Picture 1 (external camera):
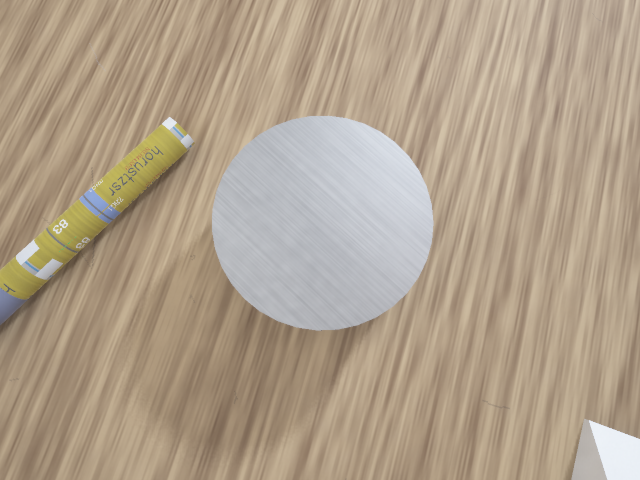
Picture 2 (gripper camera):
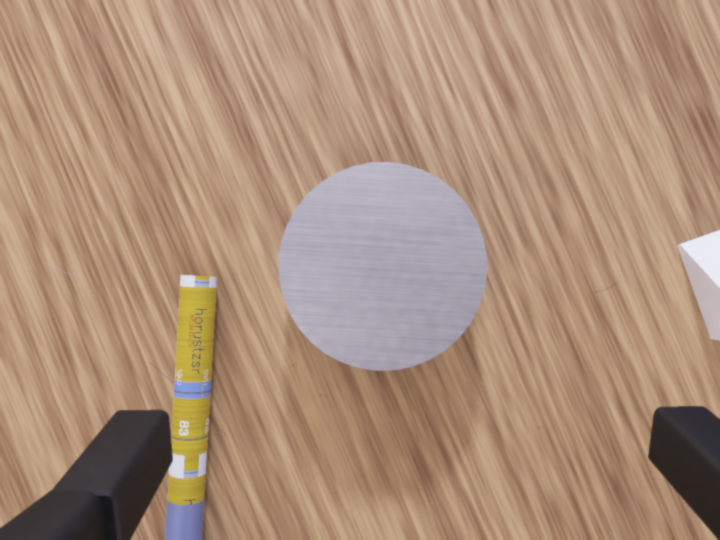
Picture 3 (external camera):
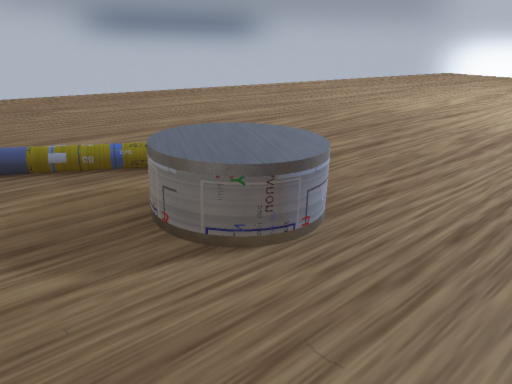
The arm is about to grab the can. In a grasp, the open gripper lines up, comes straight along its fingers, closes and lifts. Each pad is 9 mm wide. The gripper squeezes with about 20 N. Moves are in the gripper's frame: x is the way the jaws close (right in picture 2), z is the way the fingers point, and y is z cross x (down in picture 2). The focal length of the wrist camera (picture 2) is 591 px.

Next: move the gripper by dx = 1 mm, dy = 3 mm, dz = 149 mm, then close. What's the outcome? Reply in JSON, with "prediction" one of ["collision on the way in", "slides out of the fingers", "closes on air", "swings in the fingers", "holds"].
{"prediction": "holds"}

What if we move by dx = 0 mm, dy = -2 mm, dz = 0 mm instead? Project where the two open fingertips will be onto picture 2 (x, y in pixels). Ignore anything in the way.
[171, 429] and [650, 426]

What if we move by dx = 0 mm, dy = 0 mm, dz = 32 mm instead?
[212, 367] and [585, 365]
